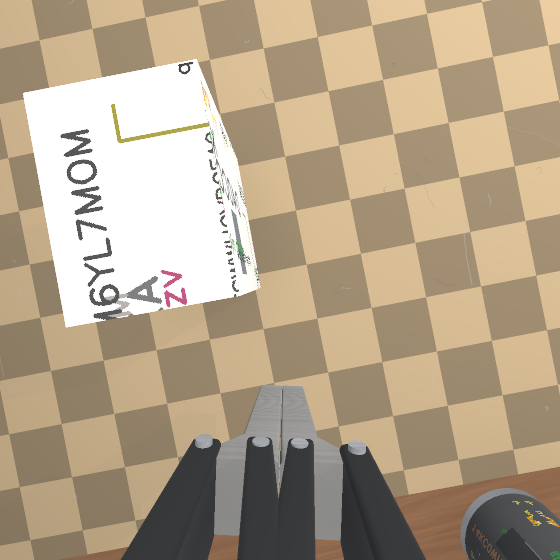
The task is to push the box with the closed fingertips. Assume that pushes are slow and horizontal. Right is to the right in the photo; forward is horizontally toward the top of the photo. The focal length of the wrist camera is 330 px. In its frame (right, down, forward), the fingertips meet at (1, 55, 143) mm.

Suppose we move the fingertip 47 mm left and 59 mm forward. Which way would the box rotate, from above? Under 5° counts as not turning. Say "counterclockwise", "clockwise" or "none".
clockwise

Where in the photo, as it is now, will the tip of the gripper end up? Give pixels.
(173, 270)

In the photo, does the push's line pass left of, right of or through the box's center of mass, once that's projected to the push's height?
Left of it

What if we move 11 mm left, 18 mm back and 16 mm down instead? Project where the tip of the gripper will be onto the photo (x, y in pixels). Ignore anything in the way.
(257, 431)

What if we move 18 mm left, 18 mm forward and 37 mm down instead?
(250, 347)

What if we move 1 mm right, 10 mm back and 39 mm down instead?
(284, 398)
